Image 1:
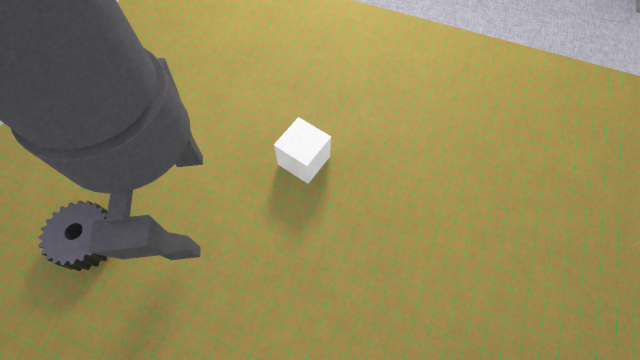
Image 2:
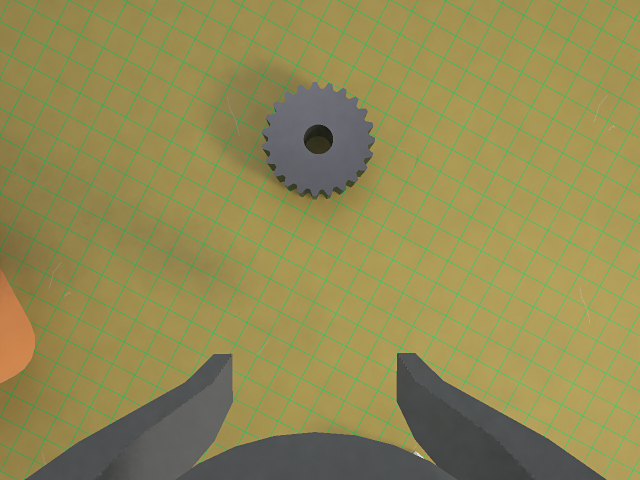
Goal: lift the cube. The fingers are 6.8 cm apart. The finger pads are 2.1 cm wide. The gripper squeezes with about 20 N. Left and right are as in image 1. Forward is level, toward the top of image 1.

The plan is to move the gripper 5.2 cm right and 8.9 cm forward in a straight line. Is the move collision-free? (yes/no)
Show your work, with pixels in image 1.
Path of the gripper's tip: [188, 204] to [263, 110]
Height above the table: 5.7 cm to 5.7 cm
Nothing is in the way.
Answer: yes
